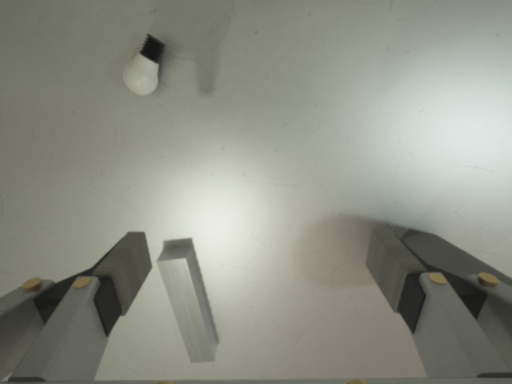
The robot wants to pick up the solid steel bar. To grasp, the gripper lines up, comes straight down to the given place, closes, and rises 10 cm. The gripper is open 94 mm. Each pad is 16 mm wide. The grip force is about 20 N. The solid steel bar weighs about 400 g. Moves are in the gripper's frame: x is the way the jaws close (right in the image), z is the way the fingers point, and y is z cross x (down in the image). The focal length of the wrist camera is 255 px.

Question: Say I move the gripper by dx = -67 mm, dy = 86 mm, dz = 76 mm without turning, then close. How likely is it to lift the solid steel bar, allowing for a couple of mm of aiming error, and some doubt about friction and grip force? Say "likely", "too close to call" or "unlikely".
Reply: too close to call

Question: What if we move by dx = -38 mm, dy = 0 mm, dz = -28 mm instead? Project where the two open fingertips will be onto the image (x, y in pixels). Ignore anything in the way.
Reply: [2, 302] and [287, 299]

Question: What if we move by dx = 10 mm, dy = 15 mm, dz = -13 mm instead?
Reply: [168, 299] and [399, 297]
